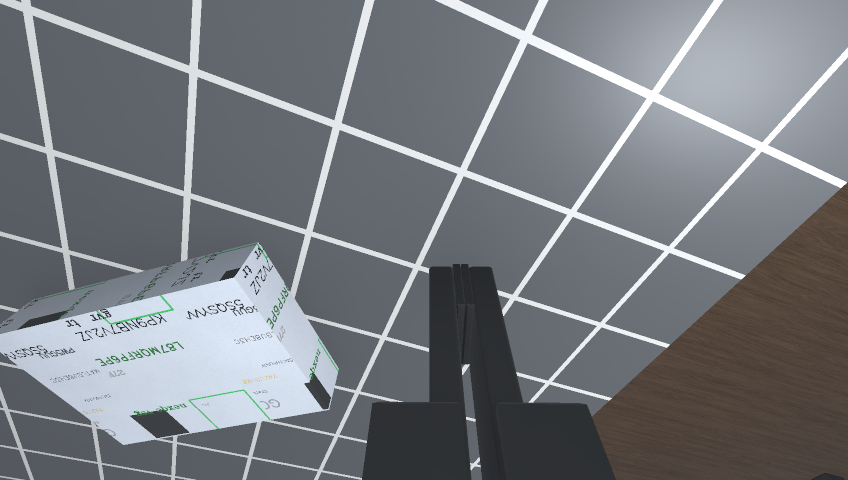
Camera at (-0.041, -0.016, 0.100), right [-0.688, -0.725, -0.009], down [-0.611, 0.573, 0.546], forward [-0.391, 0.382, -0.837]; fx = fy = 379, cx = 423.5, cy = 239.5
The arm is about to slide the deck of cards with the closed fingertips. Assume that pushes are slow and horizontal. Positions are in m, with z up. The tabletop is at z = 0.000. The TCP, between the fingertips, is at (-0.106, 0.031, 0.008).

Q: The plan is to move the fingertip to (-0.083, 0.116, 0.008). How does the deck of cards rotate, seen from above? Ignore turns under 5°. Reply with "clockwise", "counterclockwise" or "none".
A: clockwise

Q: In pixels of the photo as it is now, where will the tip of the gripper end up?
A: (250, 375)

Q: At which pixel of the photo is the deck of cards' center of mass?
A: (182, 355)

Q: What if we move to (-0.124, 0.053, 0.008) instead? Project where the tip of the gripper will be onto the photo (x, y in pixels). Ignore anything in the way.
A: (445, 352)
